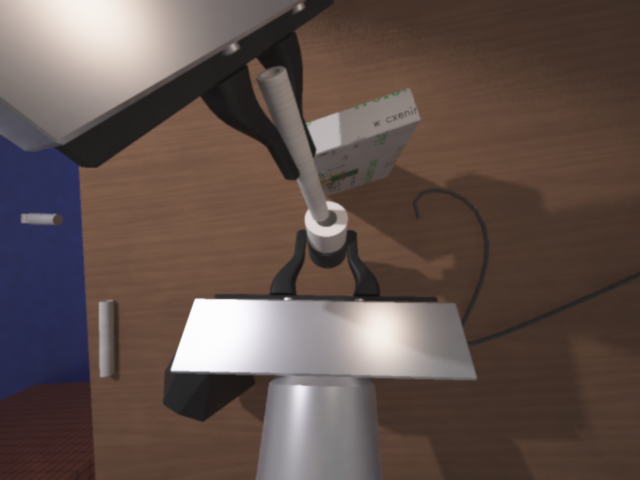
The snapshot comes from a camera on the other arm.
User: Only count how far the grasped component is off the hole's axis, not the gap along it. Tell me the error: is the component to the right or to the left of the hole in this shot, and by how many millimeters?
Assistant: To the left, 3.3 millimeters
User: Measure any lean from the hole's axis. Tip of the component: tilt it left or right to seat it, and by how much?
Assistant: Left by 10°
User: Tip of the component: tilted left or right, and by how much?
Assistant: Right by 10°
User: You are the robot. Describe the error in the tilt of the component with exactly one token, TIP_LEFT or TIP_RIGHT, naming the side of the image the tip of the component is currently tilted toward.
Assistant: TIP_RIGHT
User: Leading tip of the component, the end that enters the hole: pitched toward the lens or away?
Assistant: Toward the lens
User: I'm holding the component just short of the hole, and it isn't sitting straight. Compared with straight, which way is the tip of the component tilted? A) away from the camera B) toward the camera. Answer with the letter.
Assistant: B
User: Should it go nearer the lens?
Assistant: Yes
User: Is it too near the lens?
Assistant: No
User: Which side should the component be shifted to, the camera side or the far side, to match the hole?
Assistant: The camera side, 1.9 mm.
